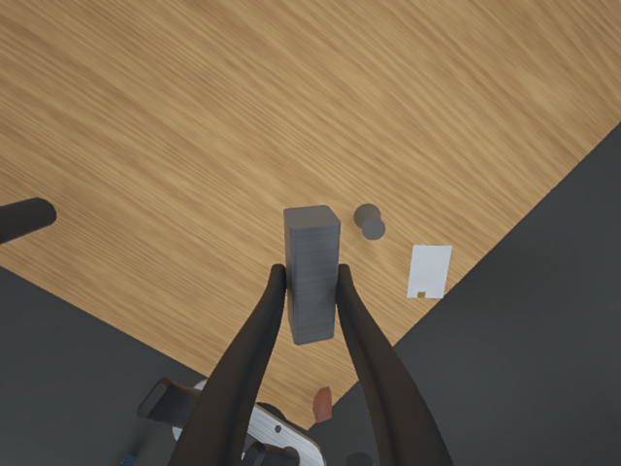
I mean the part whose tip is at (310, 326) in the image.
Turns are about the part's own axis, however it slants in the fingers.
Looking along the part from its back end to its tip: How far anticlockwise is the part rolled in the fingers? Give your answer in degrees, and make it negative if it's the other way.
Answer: +14
